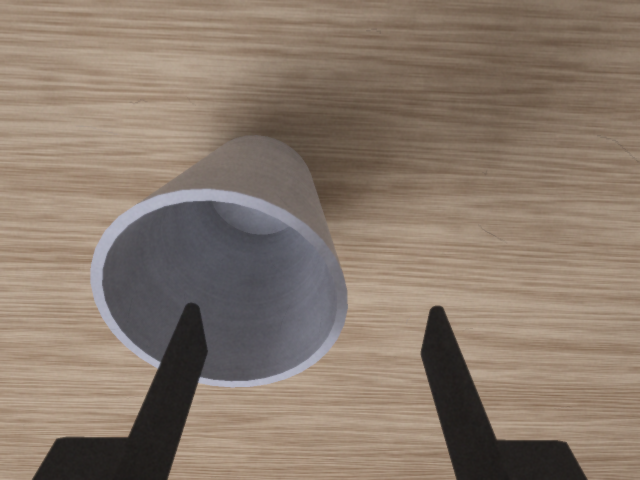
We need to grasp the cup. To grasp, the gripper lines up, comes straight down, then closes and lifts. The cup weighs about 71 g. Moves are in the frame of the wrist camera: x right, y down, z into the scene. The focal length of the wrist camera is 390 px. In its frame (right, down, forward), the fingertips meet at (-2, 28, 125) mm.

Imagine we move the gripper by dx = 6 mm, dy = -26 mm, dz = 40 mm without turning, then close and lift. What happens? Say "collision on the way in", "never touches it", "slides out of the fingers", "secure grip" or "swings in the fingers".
secure grip
